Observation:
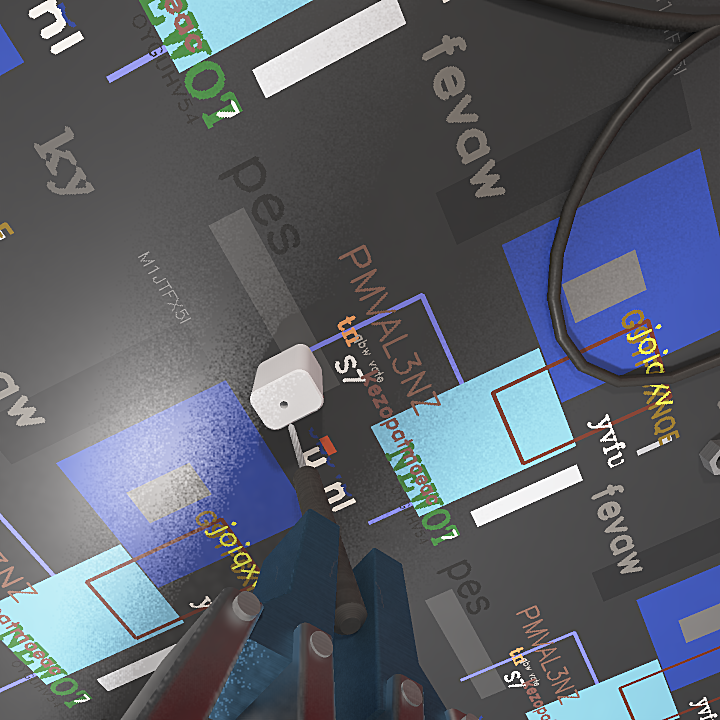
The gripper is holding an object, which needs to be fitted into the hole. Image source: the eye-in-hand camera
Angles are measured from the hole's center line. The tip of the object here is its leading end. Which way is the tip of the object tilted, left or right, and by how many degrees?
Left, 9 degrees
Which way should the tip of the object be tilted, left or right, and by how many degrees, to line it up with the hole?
Right, 9 degrees
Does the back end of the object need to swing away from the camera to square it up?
Yes
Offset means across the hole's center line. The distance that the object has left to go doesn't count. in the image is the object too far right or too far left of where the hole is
too far right
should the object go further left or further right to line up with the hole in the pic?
further left
